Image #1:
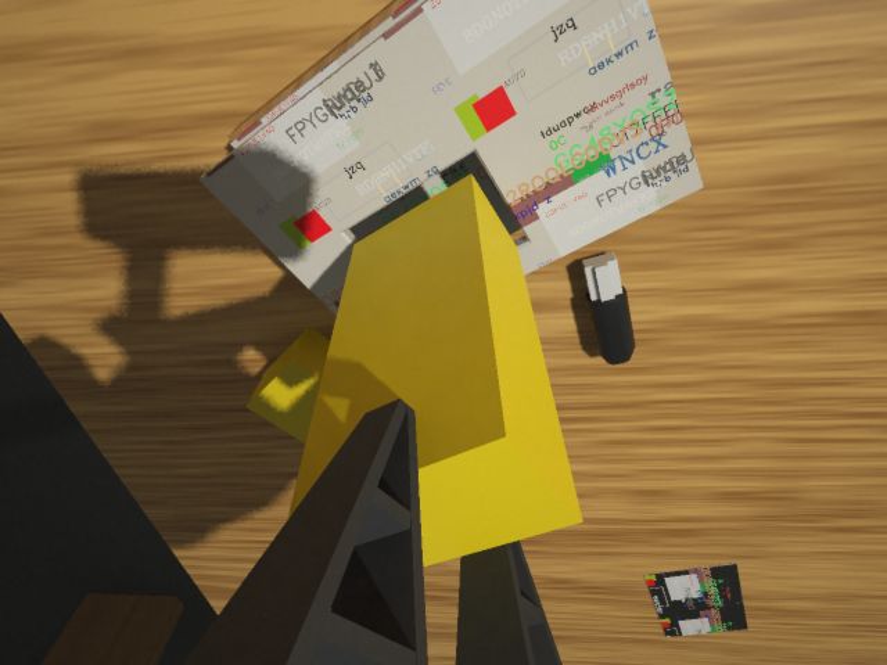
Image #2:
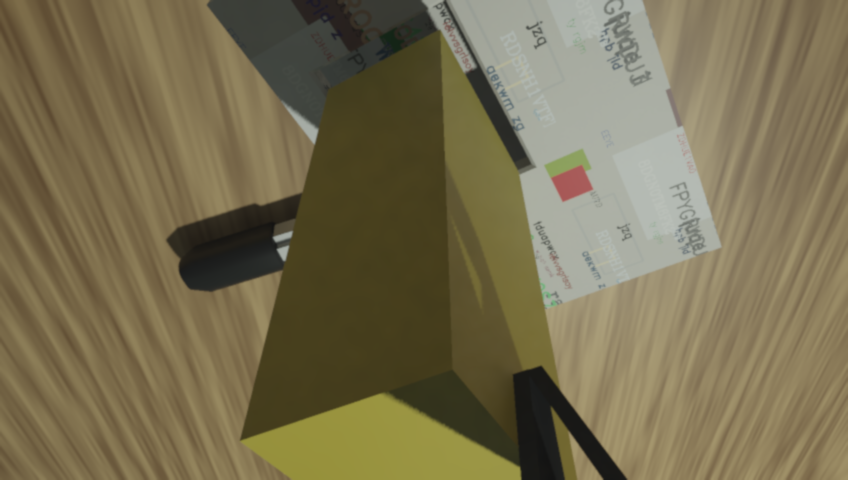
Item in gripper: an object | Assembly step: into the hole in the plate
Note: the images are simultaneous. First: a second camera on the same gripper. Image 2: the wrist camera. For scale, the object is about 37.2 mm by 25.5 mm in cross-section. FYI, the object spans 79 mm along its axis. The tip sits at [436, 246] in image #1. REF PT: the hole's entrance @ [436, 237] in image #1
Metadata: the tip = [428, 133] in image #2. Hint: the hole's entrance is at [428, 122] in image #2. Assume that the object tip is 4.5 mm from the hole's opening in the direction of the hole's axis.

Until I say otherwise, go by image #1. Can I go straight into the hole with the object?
Yes. It's lined up and straight, so guide it straight in.
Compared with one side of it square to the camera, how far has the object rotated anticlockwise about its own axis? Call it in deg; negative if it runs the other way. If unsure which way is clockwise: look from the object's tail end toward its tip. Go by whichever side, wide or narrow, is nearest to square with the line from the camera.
+32.9
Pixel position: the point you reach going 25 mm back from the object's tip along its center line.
[436, 301]
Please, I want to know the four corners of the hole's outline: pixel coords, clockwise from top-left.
[343, 233], [474, 152], [528, 242], [406, 305]
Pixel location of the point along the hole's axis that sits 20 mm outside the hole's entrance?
[435, 278]
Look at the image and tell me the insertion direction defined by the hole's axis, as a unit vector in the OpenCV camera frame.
[0.01, -0.66, 0.75]
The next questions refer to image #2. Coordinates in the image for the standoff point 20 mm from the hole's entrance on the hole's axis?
[428, 175]
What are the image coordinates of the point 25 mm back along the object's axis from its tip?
[428, 205]
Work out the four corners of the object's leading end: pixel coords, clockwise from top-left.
[328, 89], [440, 29], [519, 173], [419, 216]
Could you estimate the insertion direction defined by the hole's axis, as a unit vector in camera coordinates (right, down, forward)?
[0.01, -0.66, 0.75]
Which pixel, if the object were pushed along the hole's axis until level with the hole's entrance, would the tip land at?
[428, 122]
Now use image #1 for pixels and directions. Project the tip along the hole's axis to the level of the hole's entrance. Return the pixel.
[436, 237]
